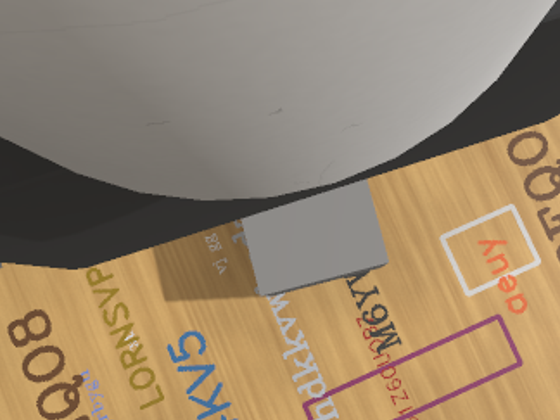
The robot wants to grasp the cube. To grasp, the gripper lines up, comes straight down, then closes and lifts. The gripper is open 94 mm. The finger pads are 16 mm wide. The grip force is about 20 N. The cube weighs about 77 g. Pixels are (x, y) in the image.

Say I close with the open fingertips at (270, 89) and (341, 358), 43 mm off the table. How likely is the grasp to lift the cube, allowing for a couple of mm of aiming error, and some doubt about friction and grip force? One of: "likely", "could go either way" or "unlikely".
could go either way
